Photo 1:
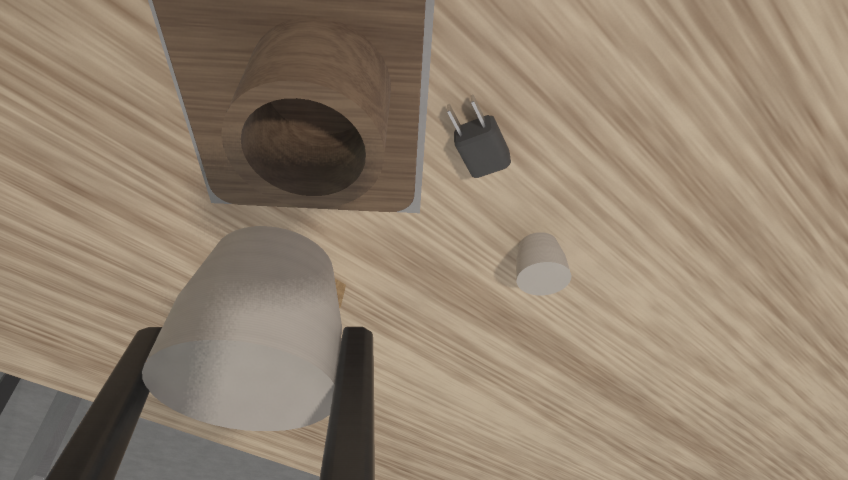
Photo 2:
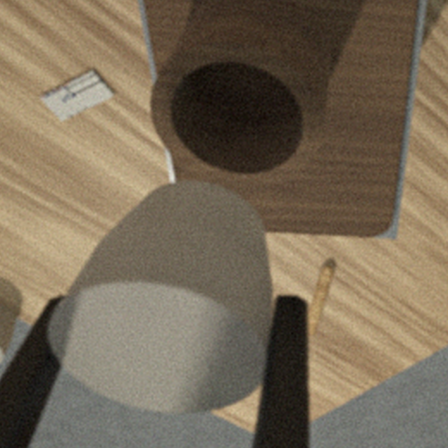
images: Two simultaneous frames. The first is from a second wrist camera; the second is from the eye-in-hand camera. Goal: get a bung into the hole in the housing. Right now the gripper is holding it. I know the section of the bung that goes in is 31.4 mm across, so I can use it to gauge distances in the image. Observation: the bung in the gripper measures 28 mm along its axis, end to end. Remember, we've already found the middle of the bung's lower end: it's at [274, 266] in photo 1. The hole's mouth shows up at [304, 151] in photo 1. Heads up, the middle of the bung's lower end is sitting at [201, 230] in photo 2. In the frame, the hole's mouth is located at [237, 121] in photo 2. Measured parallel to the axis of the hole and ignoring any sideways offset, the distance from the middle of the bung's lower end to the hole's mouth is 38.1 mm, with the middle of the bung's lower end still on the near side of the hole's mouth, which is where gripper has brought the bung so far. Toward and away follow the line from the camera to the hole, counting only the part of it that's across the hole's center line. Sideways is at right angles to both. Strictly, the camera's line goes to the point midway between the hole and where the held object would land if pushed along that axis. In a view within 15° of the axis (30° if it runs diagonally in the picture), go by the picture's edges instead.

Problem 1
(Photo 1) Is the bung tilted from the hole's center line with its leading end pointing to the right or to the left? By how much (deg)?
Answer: 0 degrees
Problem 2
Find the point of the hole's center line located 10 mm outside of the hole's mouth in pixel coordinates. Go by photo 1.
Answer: [297, 177]
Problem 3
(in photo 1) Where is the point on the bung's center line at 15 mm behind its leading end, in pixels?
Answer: [259, 327]
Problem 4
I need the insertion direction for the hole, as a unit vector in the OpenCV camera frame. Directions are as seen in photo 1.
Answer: [0.02, -0.73, 0.68]
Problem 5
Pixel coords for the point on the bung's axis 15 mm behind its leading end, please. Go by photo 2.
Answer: [181, 290]
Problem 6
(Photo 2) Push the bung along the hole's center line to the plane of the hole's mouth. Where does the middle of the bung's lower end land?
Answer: [237, 121]
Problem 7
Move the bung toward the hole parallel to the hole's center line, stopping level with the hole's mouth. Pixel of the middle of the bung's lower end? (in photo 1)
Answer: [304, 151]
